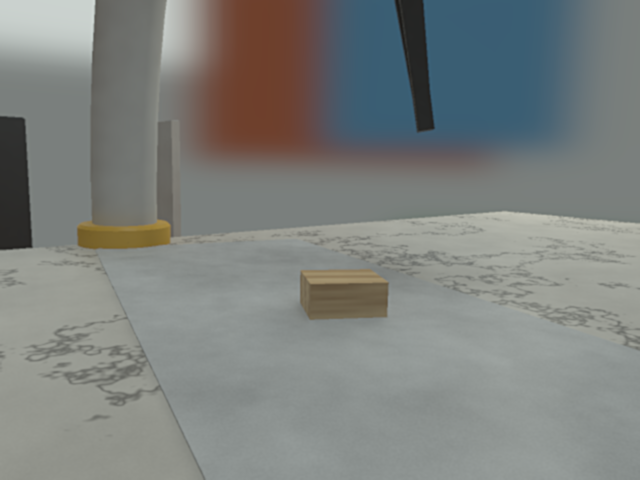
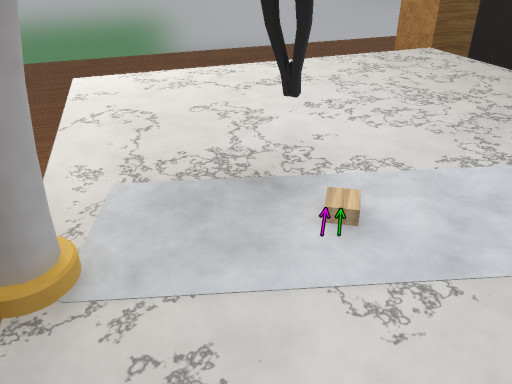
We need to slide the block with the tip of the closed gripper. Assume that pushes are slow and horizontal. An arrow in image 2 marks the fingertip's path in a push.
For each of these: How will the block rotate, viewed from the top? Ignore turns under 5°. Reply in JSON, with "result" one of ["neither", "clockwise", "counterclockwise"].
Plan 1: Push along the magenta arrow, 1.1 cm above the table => {"result": "clockwise"}
